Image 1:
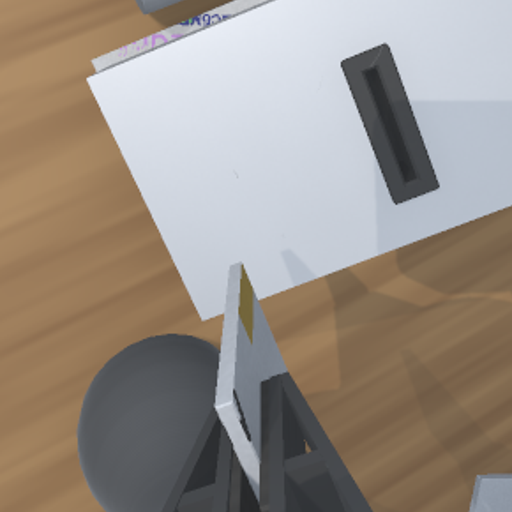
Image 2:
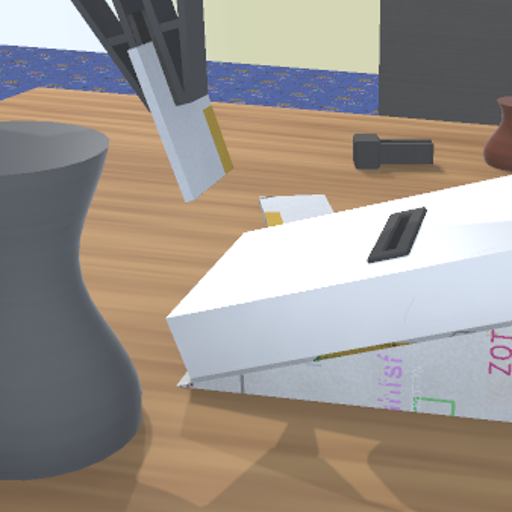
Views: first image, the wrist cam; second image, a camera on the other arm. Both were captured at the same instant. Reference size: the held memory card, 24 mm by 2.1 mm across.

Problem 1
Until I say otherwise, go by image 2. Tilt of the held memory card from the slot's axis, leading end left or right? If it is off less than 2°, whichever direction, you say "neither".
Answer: neither

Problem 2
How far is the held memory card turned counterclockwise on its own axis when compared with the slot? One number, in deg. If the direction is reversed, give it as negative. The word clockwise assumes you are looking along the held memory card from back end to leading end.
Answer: -1.3

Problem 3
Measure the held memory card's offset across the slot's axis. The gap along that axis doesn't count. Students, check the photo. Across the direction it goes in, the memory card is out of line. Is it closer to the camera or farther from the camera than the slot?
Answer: Closer
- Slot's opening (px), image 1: (391, 127)
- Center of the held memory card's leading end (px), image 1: (262, 325)
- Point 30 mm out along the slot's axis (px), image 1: (437, 177)
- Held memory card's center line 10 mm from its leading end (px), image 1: (262, 364)
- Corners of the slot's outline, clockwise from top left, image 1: (364, 72), (376, 67), (418, 179), (406, 183)
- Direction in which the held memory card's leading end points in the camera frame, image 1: [-0.01, -0.21, 0.98]
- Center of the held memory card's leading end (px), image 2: (210, 184)
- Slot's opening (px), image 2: (397, 230)
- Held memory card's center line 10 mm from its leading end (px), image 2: (195, 141)
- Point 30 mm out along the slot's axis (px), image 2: (362, 108)
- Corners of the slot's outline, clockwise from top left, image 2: (401, 215), (410, 213), (394, 248), (384, 250)
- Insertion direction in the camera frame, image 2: [0.25, 0.89, 0.38]
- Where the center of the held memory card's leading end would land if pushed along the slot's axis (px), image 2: (247, 283)
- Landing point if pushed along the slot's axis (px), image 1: (261, 257)

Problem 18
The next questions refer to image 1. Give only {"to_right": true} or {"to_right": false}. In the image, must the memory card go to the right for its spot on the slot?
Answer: {"to_right": true}

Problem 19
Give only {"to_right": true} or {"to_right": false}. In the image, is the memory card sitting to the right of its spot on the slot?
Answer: {"to_right": false}

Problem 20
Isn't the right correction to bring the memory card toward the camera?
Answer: Yes
